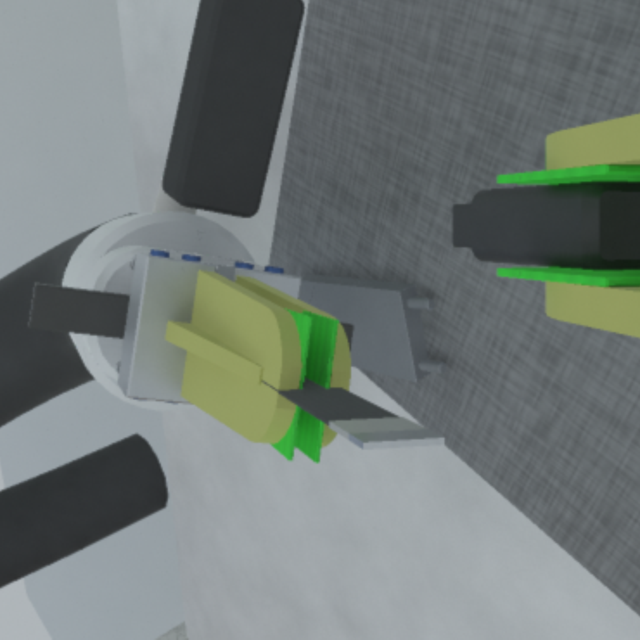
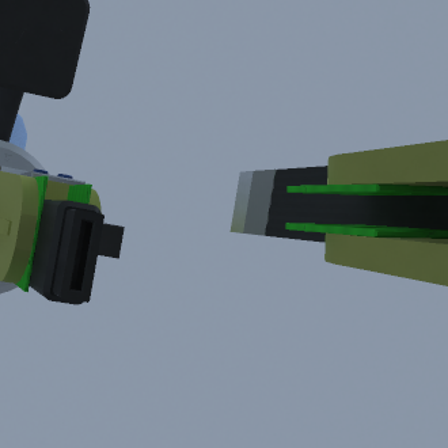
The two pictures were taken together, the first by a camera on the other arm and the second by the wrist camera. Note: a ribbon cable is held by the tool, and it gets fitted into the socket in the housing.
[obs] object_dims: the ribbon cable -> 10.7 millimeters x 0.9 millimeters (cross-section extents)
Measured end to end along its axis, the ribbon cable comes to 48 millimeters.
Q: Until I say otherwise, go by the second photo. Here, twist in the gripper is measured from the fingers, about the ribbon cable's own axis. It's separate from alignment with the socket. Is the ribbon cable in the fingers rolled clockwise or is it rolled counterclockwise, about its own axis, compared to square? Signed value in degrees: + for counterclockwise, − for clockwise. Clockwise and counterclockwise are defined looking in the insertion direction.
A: -8
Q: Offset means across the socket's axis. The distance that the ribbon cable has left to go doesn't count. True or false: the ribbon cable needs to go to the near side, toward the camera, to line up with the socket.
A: True
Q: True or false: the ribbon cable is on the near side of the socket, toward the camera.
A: False
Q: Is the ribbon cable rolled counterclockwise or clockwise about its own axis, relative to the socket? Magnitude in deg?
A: 0°
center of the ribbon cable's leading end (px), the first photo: x=404, y=443
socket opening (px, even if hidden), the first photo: x=507, y=225
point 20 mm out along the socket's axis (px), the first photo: x=421, y=225
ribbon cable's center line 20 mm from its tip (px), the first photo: x=335, y=404
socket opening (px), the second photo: x=82, y=256
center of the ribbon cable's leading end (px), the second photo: x=237, y=202
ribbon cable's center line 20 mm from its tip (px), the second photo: x=315, y=203
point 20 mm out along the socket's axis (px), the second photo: x=126, y=271
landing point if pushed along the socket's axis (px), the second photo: x=236, y=202
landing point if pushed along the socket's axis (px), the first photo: x=405, y=444
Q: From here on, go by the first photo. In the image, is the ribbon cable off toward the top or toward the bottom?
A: Bottom
